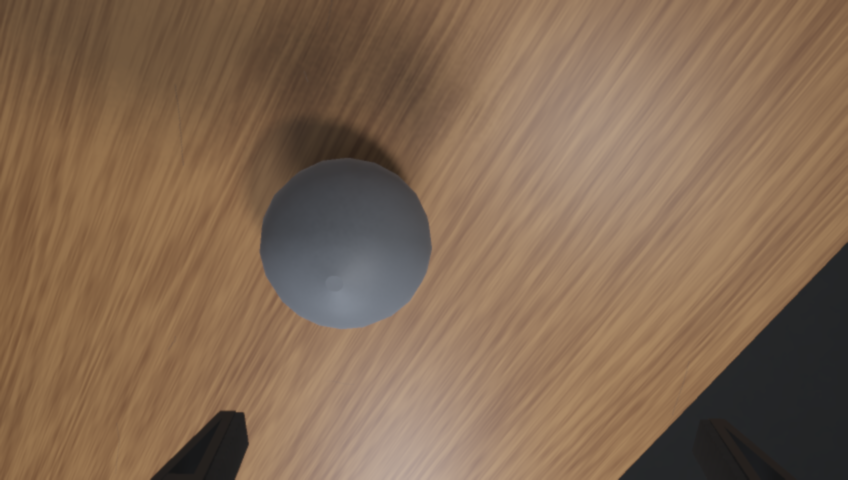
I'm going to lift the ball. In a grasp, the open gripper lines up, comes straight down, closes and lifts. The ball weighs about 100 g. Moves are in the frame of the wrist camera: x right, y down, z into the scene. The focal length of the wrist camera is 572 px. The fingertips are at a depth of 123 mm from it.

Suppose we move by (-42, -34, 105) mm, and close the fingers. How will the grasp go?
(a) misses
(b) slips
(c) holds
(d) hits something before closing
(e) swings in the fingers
c
